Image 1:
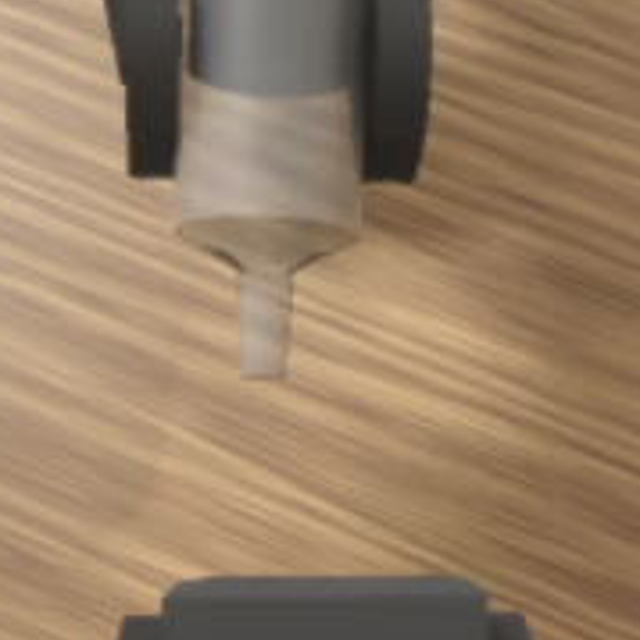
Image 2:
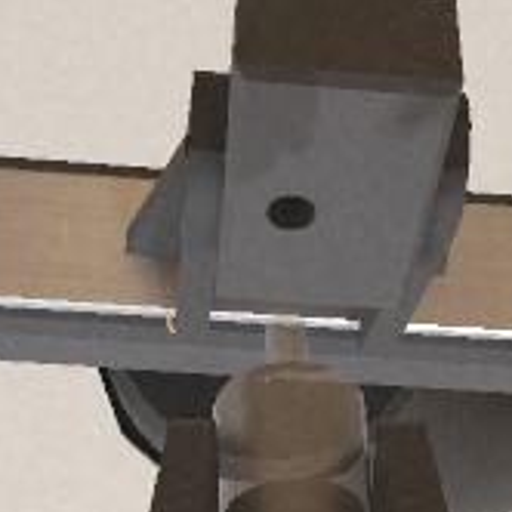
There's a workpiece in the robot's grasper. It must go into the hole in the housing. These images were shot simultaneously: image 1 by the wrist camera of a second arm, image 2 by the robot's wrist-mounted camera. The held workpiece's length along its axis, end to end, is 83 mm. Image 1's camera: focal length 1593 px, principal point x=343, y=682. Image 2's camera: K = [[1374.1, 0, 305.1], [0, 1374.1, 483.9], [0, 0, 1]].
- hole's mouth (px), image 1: x=273, y=578
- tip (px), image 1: x=262, y=378
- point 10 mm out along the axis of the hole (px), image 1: x=271, y=463
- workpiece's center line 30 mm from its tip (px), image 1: x=273, y=26
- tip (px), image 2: x=285, y=319
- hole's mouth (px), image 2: x=291, y=213
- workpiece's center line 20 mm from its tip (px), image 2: x=292, y=468
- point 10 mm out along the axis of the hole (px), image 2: x=291, y=276
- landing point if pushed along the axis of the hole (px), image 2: x=285, y=205
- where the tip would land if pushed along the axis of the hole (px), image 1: x=264, y=578
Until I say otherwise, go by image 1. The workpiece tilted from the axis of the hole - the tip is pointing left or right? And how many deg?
left, 2 deg
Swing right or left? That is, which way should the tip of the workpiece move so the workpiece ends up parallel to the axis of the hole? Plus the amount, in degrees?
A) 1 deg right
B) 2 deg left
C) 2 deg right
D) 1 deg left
C
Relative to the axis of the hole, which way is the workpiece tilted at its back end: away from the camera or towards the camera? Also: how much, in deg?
0 deg
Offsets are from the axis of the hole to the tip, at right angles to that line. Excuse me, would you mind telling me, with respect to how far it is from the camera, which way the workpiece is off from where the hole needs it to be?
Too far from the camera
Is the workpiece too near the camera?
No
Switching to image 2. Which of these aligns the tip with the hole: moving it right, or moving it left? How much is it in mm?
right, 0.6 mm
